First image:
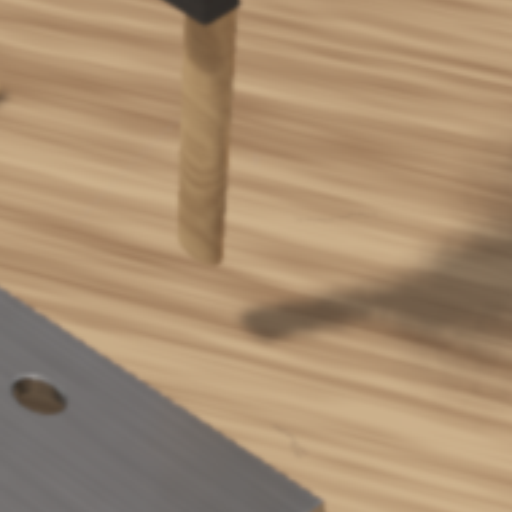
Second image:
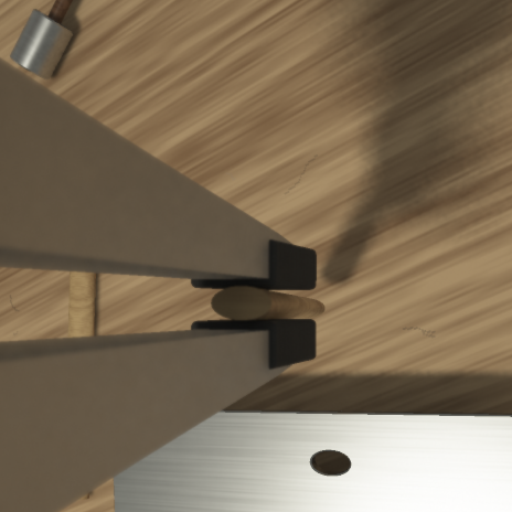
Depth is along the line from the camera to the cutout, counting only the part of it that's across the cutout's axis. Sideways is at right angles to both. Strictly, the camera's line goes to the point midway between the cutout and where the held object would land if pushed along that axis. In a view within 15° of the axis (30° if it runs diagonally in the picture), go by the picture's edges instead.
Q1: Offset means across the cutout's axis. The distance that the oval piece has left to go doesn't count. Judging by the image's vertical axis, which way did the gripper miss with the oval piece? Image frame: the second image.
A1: Up

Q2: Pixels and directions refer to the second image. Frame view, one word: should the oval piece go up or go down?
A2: down

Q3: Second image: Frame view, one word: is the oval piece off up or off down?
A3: up

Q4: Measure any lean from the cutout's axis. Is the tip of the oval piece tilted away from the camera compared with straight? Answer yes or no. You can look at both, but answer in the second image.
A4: yes

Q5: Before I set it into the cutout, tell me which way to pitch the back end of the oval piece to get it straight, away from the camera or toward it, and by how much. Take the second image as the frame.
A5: Away from the camera by 10°
